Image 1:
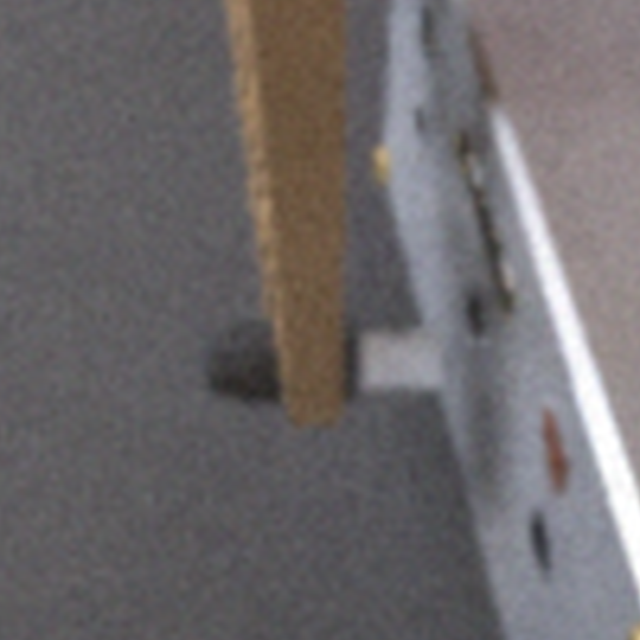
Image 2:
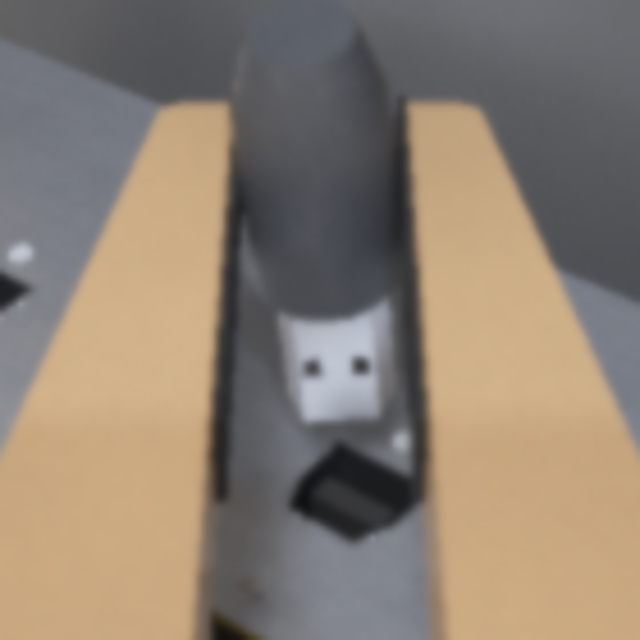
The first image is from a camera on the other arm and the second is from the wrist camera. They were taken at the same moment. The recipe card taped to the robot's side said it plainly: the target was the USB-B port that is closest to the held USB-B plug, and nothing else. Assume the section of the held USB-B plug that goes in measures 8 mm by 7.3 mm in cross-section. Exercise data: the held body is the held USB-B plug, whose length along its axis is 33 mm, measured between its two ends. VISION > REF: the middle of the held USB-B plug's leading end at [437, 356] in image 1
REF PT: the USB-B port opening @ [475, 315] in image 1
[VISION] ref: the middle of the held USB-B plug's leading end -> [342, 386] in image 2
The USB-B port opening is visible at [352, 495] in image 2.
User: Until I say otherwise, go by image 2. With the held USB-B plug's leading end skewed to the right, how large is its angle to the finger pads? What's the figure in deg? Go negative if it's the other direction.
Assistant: +5

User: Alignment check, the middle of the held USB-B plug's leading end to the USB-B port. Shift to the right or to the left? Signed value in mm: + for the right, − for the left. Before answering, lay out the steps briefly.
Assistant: Leading end at [342, 386], USB-B port at [352, 495]
Gap along the axis ≈ 6.1 mm
Pushed straight in, it lands at [344, 446]
Its miss has a component of 6.7 px to the left
Scale that way ≈ 13.09 px/mm
Offset = 6.7 / 13.09 = 0.5 mm
Answer: +0.5

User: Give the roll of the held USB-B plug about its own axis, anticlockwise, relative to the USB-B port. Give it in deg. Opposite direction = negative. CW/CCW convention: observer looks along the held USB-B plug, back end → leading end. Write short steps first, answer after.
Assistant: Across its leading end, its midline runs from [289, 390] to [395, 383]
Matched to the USB-B port, that would run from [301, 366] to [384, 407]
So it's rolled about 38° anticlockwise
Answer: +38

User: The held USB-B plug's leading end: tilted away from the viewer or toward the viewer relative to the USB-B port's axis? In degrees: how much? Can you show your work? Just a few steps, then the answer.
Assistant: Leading end at [342, 386]
30 mm back along its center line: [305, 68]
If it were straight, that would be at [330, 48]
The difference has a component of 18.0 px toward the viewer
At about 7.7 px/mm, that's 18.0 / 7.7 = 2.3 mm
Its back end leans asin(2.3 / 30) = 4° that way, so its leading end points away from the viewer
Answer: away, 4 degrees

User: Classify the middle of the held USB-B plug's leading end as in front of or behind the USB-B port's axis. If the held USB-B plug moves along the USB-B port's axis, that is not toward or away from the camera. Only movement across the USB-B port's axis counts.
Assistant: behind

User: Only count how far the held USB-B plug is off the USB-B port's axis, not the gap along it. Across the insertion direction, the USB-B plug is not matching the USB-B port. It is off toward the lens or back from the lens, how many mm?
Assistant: Back from the lens, 5.3 mm.

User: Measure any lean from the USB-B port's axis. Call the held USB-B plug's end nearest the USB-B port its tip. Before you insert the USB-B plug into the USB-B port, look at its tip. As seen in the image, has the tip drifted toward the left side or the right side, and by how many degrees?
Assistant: The right side, 3 degrees

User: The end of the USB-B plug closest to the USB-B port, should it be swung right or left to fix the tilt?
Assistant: It should be swung left.
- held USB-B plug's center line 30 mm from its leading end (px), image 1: [227, 361]
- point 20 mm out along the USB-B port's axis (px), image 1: [336, 328]
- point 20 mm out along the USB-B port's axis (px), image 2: [346, 284]
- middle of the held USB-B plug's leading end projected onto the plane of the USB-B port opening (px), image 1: [478, 352]
